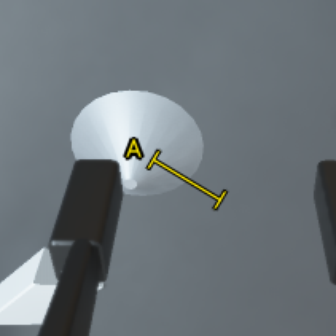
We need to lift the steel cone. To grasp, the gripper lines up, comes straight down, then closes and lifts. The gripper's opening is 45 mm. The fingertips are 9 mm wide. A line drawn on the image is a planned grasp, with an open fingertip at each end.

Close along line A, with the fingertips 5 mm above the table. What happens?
A finger hits the steel cone on the way in.
